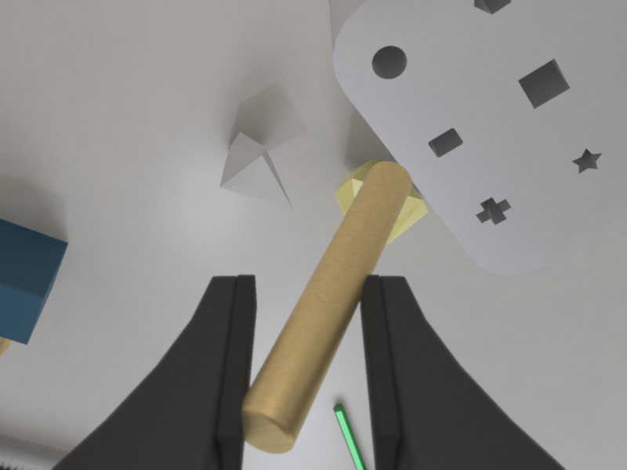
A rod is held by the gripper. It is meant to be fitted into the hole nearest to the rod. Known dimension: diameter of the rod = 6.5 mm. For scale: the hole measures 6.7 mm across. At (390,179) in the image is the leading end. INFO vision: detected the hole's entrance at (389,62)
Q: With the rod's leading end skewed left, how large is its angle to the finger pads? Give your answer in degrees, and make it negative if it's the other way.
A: -21
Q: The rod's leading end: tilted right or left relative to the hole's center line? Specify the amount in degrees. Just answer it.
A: 21 degrees right
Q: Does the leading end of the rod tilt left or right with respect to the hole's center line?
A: right
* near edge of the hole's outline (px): (386,46)
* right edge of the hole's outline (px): (406,58)
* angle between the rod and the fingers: 22 degrees
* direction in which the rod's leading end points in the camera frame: [0.36, -0.62, 0.69]
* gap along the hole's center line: 40.5 mm
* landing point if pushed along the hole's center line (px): (370,63)
